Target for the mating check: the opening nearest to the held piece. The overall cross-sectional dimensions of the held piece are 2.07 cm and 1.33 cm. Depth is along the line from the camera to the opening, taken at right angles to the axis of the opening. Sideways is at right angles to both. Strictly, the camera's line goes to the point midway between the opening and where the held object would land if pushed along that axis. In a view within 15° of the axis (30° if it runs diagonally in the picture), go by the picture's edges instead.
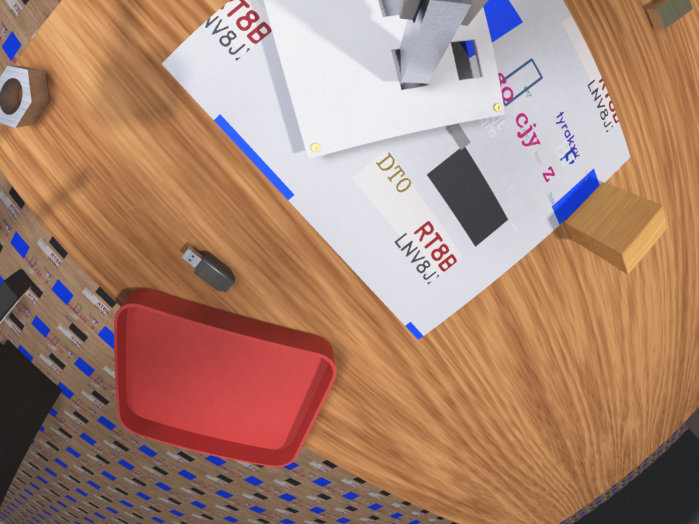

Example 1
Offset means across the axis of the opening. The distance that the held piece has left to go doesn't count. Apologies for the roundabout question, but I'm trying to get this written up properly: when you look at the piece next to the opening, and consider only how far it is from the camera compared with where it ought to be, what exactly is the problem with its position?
It's too close to the camera
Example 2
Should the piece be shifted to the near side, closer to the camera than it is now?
No
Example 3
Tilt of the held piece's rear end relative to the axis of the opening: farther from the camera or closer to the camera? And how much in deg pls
closer, 2°
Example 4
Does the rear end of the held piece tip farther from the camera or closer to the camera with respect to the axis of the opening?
closer
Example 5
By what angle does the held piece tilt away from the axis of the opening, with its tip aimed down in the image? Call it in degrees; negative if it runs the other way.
19
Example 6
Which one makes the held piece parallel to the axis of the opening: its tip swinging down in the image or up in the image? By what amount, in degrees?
up, 19°
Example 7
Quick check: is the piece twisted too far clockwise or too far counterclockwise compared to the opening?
clockwise
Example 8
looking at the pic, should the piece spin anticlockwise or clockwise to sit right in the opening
anticlockwise
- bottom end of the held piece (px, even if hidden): (413, 65)
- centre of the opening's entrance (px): (410, 67)
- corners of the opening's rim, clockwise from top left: (392, 50), (418, 45), (427, 85), (401, 90)
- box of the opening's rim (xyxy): [392, 45, 427, 90]
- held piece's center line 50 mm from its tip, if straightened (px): (454, 51)
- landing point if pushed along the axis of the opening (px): (405, 67)
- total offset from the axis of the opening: 2.6 mm
